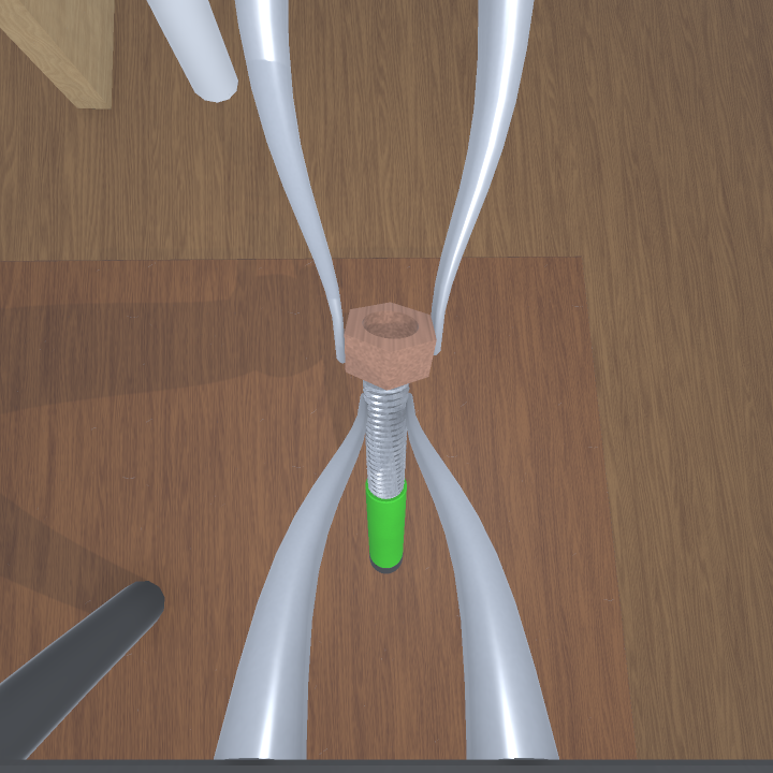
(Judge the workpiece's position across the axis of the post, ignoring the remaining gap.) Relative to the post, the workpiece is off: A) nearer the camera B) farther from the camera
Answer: B
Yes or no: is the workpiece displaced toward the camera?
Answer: No
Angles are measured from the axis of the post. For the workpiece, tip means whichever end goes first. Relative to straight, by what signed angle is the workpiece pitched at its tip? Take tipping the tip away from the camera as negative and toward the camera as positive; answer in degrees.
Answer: -8.4°
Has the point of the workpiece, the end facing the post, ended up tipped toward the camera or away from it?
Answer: Away from it
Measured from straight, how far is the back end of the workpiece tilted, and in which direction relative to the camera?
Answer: 8.4°, toward the camera
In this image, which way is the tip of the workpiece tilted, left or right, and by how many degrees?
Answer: Left, 4.1 degrees
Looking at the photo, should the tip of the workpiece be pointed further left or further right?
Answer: It should be pointed further right.
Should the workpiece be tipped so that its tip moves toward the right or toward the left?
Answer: Its tip should move toward the right.
